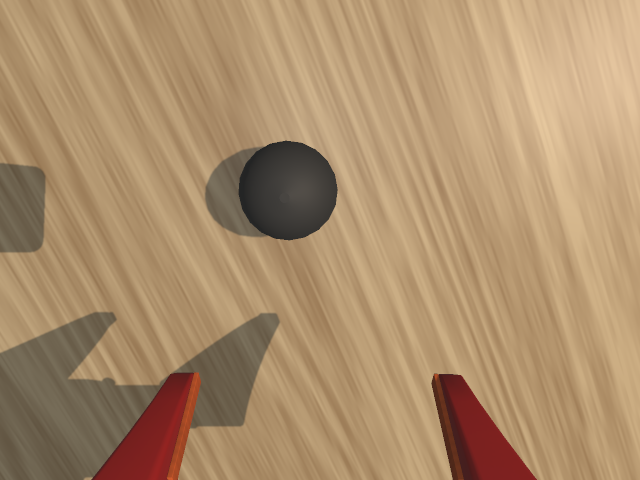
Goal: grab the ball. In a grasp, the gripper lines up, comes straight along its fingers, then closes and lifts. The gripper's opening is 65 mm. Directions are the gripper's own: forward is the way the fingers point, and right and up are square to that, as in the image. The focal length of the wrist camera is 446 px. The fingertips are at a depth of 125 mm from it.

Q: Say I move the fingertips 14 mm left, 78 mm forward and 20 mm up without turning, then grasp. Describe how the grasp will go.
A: It's held firmly, and lifts cleanly.

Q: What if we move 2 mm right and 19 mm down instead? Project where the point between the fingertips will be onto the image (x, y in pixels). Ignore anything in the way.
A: (322, 414)

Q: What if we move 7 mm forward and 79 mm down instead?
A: (315, 479)

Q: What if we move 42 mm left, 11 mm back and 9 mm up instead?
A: (147, 393)

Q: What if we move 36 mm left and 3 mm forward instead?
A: (191, 366)

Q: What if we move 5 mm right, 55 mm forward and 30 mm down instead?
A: (329, 308)

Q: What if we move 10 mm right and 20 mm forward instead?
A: (347, 321)

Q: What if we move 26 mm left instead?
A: (223, 376)

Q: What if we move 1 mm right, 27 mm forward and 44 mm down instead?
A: (318, 385)
